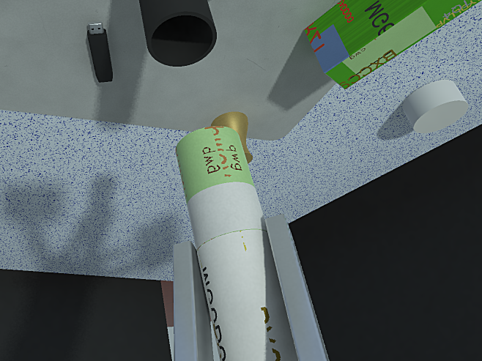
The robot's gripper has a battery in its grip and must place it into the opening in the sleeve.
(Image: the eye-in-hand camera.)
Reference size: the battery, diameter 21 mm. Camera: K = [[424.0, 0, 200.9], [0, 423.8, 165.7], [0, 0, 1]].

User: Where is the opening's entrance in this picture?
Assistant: (182, 41)

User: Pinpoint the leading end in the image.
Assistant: (207, 144)

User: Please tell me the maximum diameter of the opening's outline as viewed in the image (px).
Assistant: 62 px

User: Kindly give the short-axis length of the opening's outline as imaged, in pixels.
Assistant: 47 px

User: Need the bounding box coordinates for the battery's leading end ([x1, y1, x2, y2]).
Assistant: [175, 124, 238, 161]

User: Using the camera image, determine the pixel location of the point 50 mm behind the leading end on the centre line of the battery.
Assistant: (248, 301)

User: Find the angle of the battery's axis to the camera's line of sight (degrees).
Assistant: 59°

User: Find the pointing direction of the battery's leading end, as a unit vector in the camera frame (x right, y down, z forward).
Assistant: [-0.21, -0.85, 0.48]

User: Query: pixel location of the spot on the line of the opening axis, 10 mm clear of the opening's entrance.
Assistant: (186, 60)

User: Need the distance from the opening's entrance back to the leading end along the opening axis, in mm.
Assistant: 43.3 mm

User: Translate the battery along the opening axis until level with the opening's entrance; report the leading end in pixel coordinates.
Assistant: (184, 49)

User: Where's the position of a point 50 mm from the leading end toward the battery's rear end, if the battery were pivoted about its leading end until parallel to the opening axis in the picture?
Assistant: (244, 301)

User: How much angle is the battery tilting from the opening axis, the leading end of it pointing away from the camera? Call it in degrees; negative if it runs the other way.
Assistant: -1

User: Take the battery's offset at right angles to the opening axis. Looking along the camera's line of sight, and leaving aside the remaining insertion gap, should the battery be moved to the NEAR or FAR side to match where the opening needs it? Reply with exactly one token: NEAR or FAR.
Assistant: NEAR

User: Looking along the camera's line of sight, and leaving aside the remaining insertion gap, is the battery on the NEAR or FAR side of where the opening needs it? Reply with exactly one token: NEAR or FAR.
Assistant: FAR

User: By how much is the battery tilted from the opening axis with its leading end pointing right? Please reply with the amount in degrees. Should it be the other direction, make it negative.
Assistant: -1

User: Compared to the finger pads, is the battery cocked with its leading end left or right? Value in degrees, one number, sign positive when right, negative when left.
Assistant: -1

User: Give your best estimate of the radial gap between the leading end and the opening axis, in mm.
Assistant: 4.2 mm
